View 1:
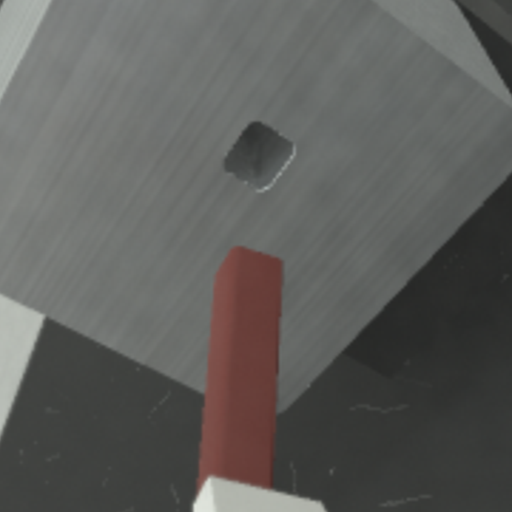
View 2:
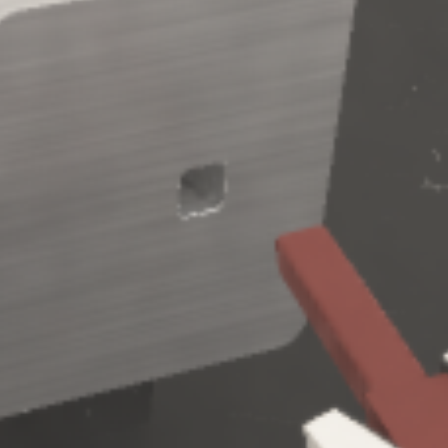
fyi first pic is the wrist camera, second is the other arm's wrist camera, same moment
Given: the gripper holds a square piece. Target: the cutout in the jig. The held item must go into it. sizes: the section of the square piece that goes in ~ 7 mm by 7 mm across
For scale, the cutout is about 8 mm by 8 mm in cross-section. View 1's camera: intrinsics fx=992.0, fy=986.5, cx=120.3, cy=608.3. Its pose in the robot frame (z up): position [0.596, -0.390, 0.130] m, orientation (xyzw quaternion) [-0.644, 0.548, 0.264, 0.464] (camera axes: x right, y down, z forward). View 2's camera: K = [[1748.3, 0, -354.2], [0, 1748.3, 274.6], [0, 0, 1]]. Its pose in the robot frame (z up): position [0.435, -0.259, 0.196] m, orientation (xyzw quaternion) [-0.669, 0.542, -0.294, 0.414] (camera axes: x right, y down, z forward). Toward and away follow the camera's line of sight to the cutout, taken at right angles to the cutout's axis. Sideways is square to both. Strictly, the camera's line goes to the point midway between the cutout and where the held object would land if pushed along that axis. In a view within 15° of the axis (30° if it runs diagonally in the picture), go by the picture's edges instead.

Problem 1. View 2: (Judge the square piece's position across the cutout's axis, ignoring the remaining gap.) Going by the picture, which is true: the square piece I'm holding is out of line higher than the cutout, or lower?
higher

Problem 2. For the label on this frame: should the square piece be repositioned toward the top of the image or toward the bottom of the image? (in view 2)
Bottom

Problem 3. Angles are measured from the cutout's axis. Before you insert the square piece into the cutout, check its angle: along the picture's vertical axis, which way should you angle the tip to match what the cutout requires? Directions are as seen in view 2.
Down

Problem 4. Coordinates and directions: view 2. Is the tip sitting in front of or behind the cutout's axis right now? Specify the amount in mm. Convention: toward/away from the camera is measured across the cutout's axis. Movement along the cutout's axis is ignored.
4 mm in front

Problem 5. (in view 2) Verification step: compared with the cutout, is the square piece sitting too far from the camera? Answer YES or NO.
NO

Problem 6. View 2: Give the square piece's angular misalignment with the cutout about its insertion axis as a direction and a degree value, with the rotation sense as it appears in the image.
anticlockwise 14.4 deg

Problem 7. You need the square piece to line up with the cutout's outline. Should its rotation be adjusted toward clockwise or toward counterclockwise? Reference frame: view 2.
It should be adjusted toward clockwise.

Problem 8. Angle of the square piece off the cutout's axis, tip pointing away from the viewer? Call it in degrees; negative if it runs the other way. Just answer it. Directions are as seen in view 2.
12.8
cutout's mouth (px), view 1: (259, 156)
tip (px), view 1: (248, 267)
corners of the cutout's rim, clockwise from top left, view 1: (254, 117), (299, 147), (263, 193), (219, 166)
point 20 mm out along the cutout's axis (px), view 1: (277, 233)
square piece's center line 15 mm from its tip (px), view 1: (242, 367)
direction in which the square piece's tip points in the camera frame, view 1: [0.10, -0.93, 0.37]
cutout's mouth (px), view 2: (202, 190)
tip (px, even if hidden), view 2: (301, 249)
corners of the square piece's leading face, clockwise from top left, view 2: (276, 236), (321, 225), (326, 261), (281, 273)
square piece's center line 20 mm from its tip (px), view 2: (353, 328)
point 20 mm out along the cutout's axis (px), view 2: (284, 246)
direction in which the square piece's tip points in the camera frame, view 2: [-0.01, -0.52, 0.85]
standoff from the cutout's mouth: 27 mm
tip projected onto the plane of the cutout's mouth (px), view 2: (188, 173)
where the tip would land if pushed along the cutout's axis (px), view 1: (227, 160)
